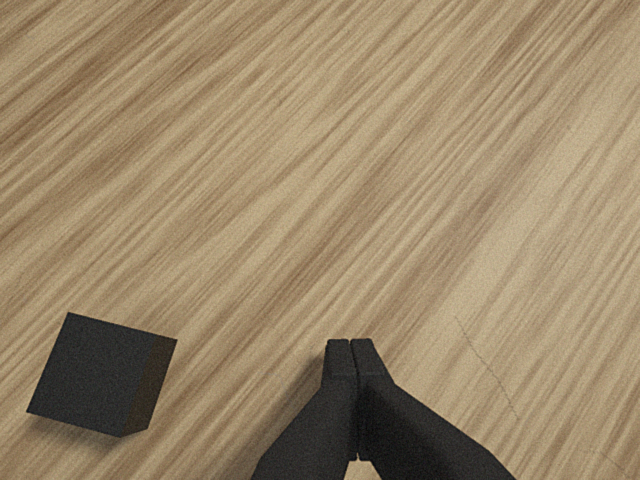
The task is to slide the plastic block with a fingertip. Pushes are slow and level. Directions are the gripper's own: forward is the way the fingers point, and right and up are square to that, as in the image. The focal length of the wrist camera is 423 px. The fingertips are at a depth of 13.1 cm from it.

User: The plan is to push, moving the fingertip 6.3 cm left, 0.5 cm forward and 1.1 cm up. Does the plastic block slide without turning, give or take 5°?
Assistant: No.

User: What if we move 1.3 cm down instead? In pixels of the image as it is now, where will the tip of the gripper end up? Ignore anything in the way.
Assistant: [350, 415]
